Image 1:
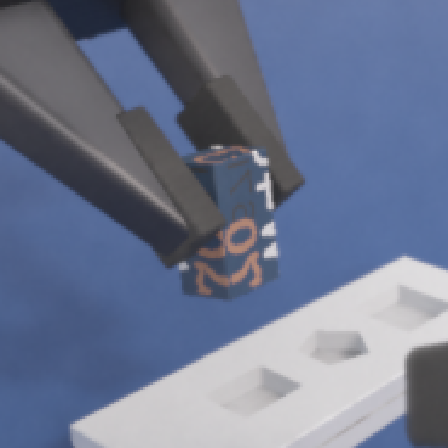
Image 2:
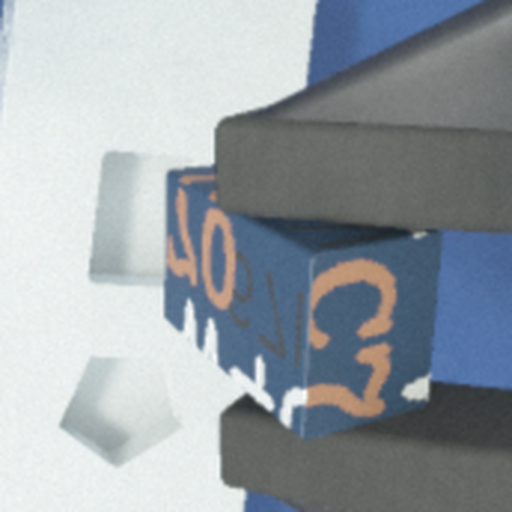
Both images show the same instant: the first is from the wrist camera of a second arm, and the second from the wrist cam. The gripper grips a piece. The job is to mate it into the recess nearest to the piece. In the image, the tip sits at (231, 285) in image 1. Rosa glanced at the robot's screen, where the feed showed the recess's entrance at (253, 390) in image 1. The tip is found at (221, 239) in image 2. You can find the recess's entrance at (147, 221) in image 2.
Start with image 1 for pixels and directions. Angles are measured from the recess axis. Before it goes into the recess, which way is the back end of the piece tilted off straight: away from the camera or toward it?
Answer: The back end is tilted 8.7° away from the camera.

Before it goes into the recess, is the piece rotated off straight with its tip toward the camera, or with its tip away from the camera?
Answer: It's rotated with its tip toward the camera.

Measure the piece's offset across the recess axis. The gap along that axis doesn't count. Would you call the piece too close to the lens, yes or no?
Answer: Yes

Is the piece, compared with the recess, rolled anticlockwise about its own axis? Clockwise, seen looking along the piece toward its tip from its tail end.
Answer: yes

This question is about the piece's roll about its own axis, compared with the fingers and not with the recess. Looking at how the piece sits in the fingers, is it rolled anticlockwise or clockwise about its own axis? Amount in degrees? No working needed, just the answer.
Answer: anticlockwise, 0.4 degrees

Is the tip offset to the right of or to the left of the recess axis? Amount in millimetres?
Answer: left, 2.7 mm

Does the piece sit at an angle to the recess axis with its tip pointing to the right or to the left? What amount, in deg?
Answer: right, 2.7 degrees

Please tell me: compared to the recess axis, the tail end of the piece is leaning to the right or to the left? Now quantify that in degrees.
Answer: left, 2.7 degrees
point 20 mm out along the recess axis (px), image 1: (247, 299)
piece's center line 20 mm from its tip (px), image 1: (219, 178)
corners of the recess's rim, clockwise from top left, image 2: (102, 149), (207, 158), (190, 288), (87, 283)
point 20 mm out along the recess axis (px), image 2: (202, 266)
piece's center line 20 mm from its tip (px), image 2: (341, 316)
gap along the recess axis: 24.3 mm
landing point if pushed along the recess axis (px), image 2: (150, 189)
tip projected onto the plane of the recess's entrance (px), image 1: (239, 398)

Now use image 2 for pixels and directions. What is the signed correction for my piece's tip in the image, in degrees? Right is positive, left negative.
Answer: 7.7°
